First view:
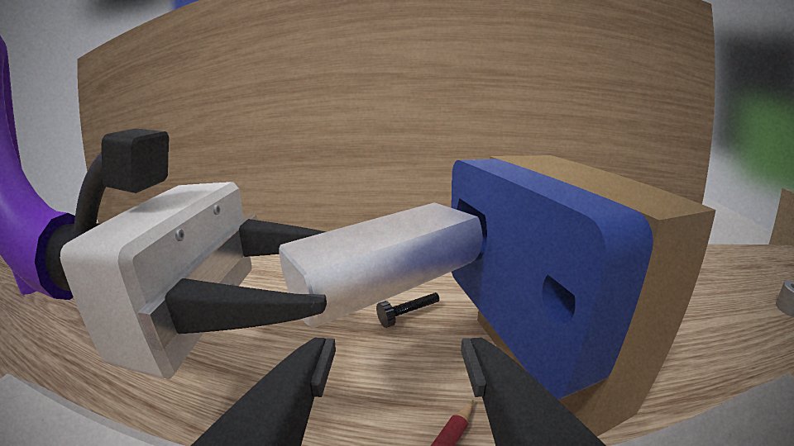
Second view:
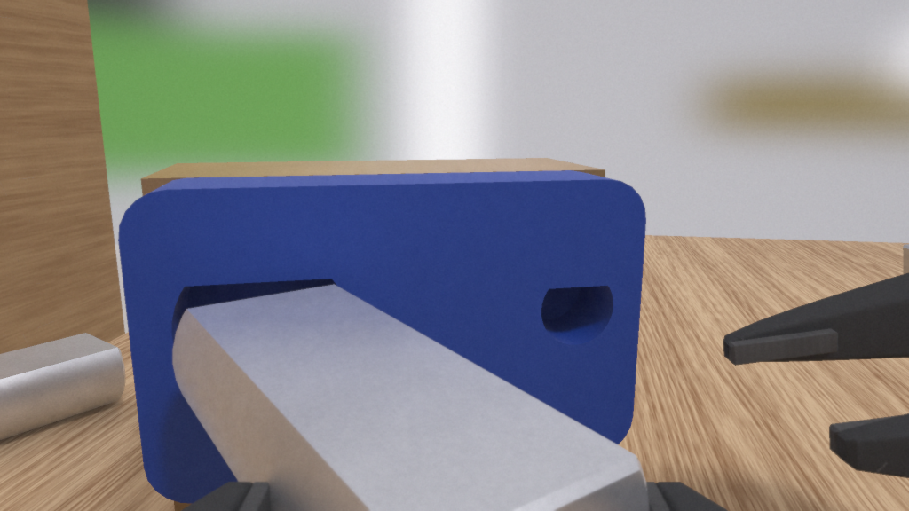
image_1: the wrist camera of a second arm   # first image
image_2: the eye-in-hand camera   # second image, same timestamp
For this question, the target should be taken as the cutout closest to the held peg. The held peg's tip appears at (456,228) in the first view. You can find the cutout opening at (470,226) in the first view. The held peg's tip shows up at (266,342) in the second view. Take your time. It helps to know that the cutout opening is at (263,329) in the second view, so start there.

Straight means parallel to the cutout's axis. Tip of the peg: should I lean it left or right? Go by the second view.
Right.
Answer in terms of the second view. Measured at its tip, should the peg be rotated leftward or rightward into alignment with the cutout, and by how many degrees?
Rightward, 22°
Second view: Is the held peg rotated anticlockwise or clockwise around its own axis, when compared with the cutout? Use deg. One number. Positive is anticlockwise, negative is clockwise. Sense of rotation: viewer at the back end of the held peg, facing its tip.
0
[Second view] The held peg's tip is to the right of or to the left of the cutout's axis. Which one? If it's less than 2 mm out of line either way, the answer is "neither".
neither
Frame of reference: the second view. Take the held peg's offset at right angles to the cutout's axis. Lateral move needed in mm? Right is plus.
-1 mm
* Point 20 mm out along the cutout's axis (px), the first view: (436,229)
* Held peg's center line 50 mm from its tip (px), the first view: (377,255)
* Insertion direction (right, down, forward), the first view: [0.97, -0.10, 0.21]
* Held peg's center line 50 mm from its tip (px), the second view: (372,439)
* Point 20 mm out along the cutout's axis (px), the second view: (257,360)
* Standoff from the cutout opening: 9 mm
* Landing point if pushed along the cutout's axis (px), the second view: (268,330)
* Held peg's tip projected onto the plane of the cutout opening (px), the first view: (471,227)
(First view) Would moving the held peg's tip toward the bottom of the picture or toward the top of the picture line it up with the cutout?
Up
